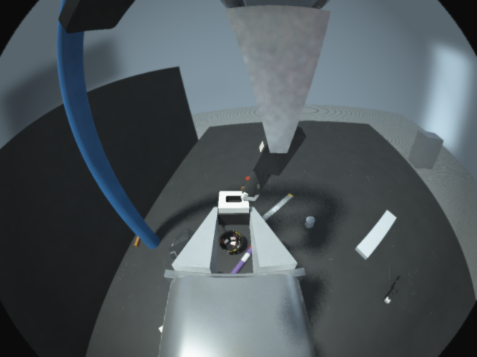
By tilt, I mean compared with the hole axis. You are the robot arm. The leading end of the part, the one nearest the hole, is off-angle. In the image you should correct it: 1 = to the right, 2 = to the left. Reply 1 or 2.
1
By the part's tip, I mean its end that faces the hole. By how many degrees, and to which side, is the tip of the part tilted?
16° to the left
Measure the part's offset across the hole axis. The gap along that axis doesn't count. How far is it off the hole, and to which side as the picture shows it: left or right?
12.8 mm to the right
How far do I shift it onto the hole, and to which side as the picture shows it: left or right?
12.8 mm to the left
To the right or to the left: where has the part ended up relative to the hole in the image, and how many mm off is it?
To the right, 12.8 mm
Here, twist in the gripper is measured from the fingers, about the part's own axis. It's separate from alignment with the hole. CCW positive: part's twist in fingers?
+13°
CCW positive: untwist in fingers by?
-13°
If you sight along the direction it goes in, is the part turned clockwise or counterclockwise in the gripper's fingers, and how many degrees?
Counterclockwise, 13 degrees
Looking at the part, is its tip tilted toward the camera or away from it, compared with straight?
away
